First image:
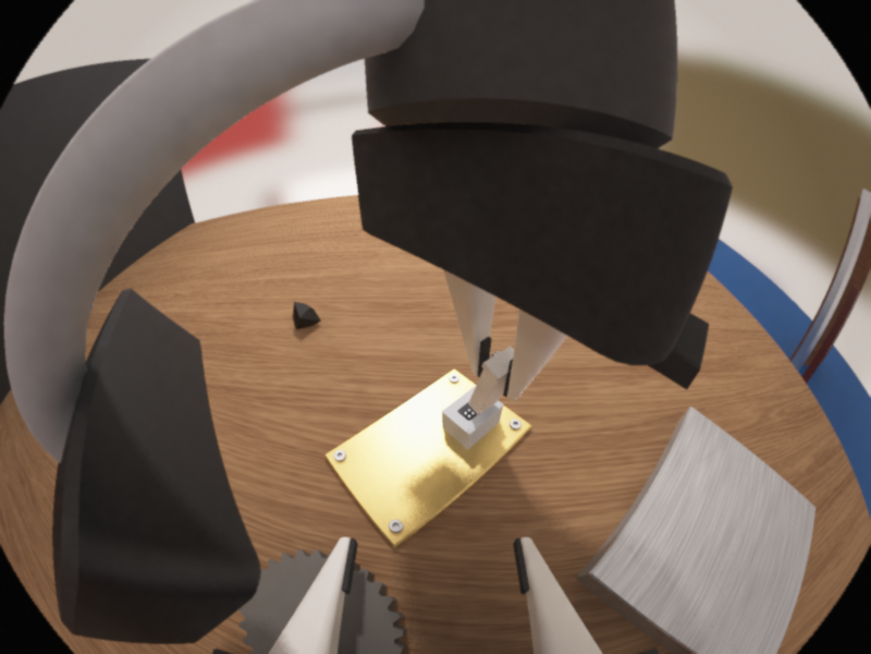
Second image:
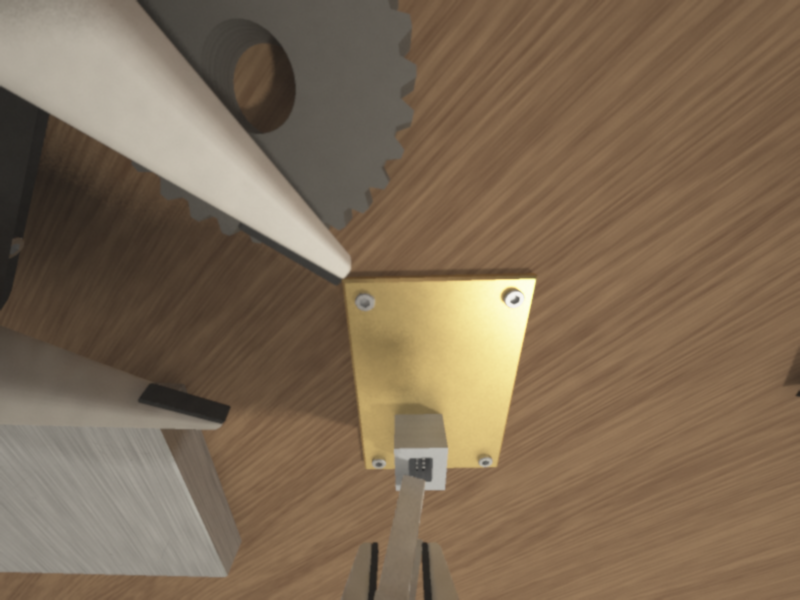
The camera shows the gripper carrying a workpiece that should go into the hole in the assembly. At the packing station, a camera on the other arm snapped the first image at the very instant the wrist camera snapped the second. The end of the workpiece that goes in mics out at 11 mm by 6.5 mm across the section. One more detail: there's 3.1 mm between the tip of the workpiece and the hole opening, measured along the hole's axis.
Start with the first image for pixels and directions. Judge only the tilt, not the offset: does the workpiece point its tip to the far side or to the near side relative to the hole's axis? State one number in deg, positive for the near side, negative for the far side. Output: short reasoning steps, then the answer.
Tip at x=483, y=402
20 mm back along its center line: x=498, y=373
If it were straight, that would be at x=487, y=365
The difference has a component of 5.7 px to the near side
At about 2.13 px/mm, that's 5.7 / 2.13 = 2.7 mm
Its back end leans asin(2.7 / 20) = 8° that way, so its tip points to the far side
=> -8
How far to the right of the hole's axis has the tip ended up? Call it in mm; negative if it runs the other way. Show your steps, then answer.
Tip at x=483, y=402, hole at x=473, y=408
Gap along the axis ≈ 3.1 mm
Pushed straight in, it lands at x=482, y=407
Its miss has a component of 9.4 px right
Scale that way ≈ 2.54 px/mm
Offset = 9.4 / 2.54 = 3.7 mm
=> 3.7
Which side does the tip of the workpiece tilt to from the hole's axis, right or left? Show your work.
Tip at x=483, y=402
20 mm back along its center line: x=498, y=373
If it were straight, that would be at x=487, y=365
The difference has a component of 11.2 px right
At about 2.96 px/mm, that's 11.2 / 2.96 = 3.8 mm
Its back end leans asin(3.8 / 20) = 11° that way, so its tip points left
=> left
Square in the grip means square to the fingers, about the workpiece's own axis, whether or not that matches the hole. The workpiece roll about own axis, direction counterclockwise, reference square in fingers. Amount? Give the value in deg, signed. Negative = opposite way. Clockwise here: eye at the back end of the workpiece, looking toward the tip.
-3
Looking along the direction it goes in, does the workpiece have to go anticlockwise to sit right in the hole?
Yes
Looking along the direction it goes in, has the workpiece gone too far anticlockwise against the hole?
No
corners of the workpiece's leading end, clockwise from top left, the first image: x=467, y=403, x=487, y=389, x=498, y=401, x=478, y=415
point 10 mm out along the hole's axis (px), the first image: x=474, y=391
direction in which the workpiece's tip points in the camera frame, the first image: [-0.13, 0.67, 0.73]
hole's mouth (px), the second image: x=420, y=470
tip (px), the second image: x=413, y=487
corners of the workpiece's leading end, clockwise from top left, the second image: x=403, y=473, x=426, y=479, x=422, y=501, x=401, y=495
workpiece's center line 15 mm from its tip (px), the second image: x=401, y=550
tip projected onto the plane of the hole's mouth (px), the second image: x=412, y=476
